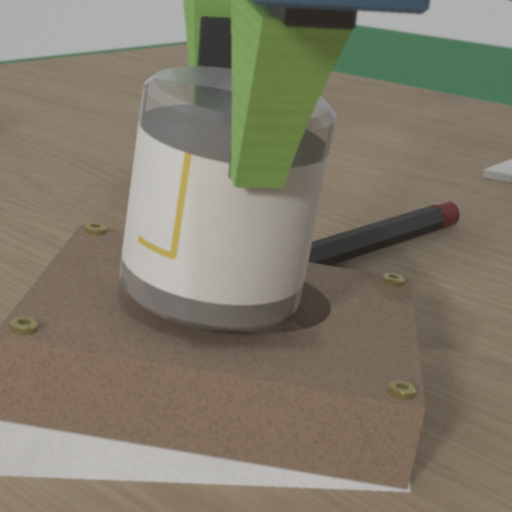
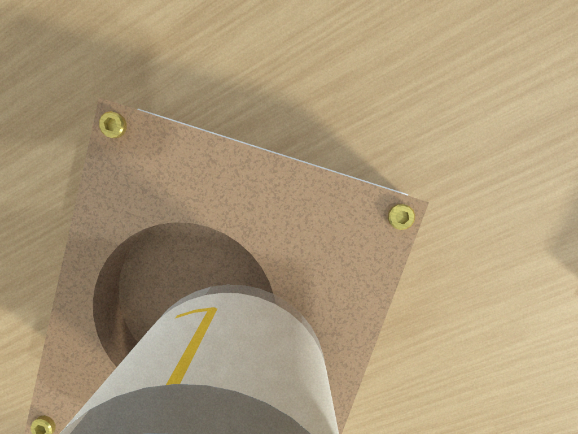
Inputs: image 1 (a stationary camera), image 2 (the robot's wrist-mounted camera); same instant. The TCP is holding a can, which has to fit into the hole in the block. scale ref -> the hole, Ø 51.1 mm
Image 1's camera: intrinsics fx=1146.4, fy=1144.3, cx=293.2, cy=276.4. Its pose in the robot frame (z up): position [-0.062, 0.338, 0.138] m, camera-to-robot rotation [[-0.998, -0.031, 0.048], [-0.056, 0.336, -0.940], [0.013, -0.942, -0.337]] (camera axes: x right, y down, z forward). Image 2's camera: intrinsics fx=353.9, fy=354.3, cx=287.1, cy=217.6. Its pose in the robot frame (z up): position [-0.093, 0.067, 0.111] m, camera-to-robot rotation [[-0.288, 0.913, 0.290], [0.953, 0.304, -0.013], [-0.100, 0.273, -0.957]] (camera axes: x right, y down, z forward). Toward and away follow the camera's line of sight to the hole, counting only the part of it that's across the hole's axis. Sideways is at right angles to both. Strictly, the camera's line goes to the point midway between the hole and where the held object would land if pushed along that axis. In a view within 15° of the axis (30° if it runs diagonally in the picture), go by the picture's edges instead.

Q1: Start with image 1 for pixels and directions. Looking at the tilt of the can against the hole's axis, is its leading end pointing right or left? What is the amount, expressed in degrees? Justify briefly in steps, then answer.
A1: Leading end at [209, 292]
30 mm back along its center line: [227, 182]
If it were straight, that would be at [225, 180]
The difference has a component of 2.0 px right
At about 4.08 px/mm, that's 2.0 / 4.08 = 0.5 mm
Its back end leans asin(0.5 / 30) = 1° that way, so its leading end points left
Final answer: Left, 1°

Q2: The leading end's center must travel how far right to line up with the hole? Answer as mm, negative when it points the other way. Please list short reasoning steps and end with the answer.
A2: Leading end at [209, 292], hole at [238, 293]
Gap along the axis ≈ 6.0 mm
Pushed straight in, it lands at [206, 313]
Its miss has a component of 28.7 px left
Scale that way ≈ 3.79 px/mm
Offset = 28.7 / 3.79 = 7.6 mm
Final answer: +7.6

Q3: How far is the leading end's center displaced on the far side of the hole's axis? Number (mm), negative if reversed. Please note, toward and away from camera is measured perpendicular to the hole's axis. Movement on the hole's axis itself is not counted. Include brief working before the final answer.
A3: Image 1: leading end at [209, 292], hole at [238, 293]
Image 2: leading end at [234, 368], hole at [183, 314]
Let g be the gap along the axis, d the offset away from image 1's camera, and s the offset to the right in image 1
s ≈ -7.6 mm
In image 1 it looks -0.7 mm out along the axis: 0.93 g + 0.36 d = -0.7
In image 2 it looks 19.0 mm across the axis (right is positive): -0.9 d - 0.45 s = 19.0
Solving: g = 5.9 mm, d = -17.3 mm
Final answer: -17.3

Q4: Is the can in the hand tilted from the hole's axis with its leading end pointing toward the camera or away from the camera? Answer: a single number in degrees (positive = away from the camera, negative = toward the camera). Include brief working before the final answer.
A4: If it were straight, the can would be seen about 69° from end-on
It's seen about 65° from end-on
Its back end leans 69 - 65 = 4° toward the camera, so its leading end points away from the camera
Final answer: +4
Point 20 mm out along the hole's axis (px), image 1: [249, 224]
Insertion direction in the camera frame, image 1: [-0.16, 0.93, 0.34]
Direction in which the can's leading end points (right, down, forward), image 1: [-0.17, 0.90, 0.39]
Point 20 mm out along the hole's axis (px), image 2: [151, 352]
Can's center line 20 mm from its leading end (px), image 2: [220, 423]
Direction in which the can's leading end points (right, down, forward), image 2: [0.00, -0.13, 0.99]
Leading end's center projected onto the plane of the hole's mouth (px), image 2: [239, 356]
